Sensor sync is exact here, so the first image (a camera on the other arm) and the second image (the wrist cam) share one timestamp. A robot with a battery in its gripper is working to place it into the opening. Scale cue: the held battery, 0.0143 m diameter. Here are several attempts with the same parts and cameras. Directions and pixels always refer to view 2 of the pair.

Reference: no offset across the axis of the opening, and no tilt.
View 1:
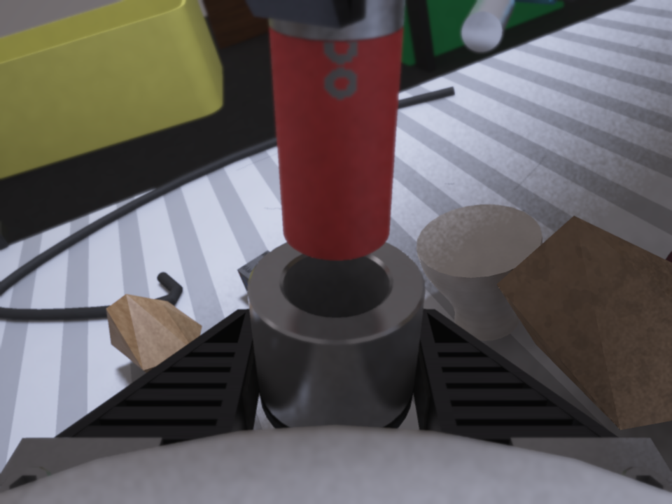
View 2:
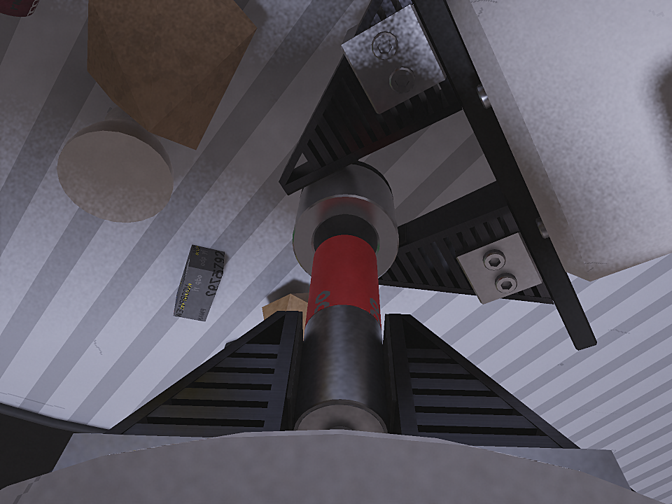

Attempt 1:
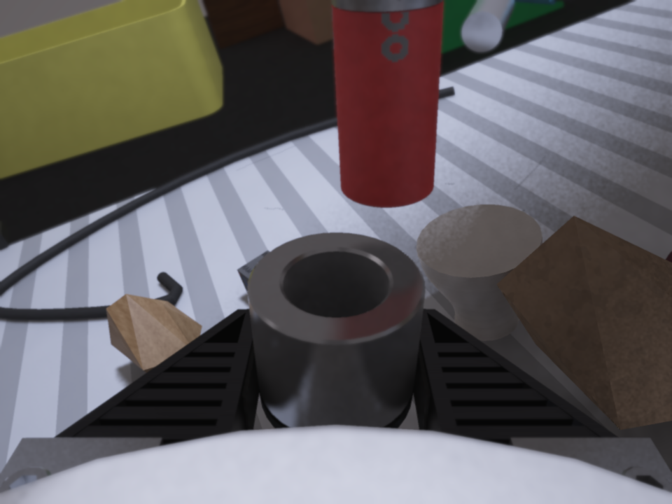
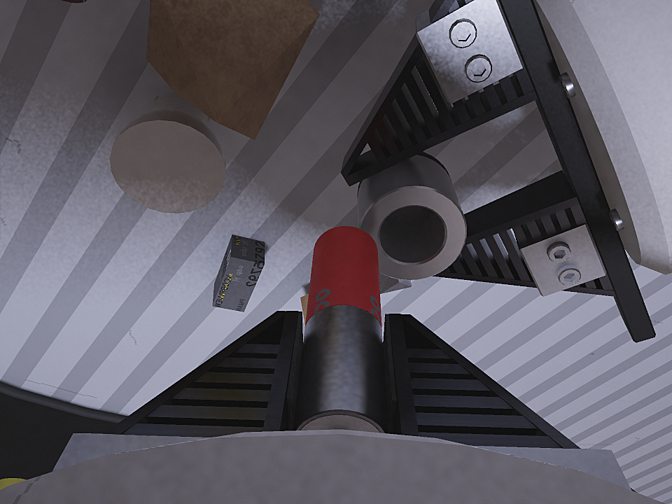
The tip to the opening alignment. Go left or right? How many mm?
Right, 15.4 mm

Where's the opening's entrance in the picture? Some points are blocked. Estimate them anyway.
[412, 236]

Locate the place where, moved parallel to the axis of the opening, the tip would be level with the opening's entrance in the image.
[346, 235]

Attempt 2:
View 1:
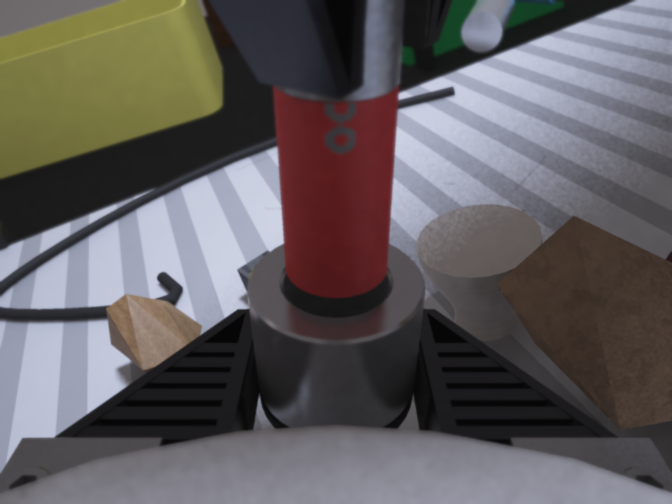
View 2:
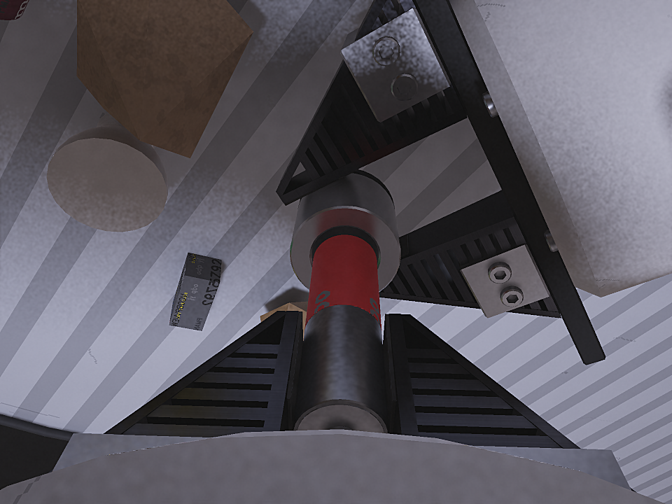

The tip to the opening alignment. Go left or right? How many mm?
0.0 mm

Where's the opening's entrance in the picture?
[345, 257]

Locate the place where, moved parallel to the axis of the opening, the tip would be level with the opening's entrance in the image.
[345, 257]

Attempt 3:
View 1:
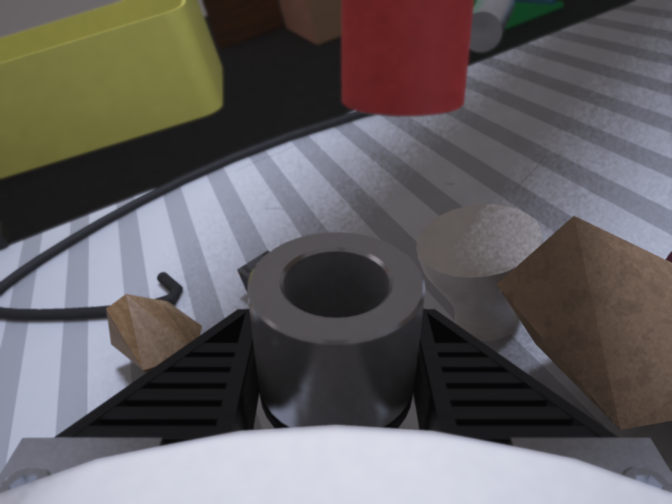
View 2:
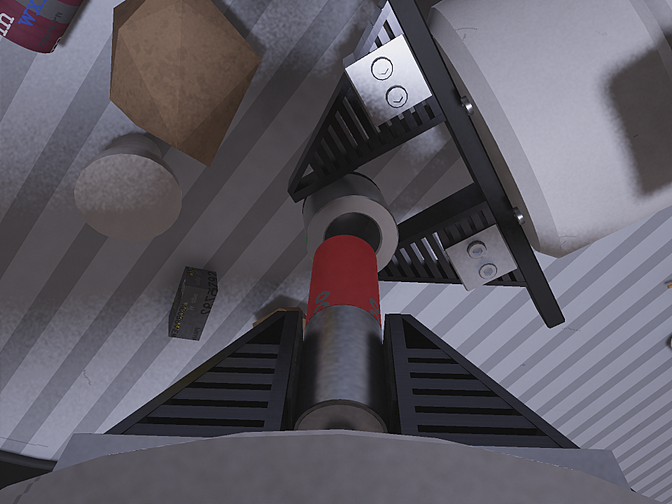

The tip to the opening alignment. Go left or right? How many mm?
Right, 3.3 mm

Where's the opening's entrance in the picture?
[352, 240]

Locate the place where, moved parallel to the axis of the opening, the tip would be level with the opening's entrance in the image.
[334, 219]
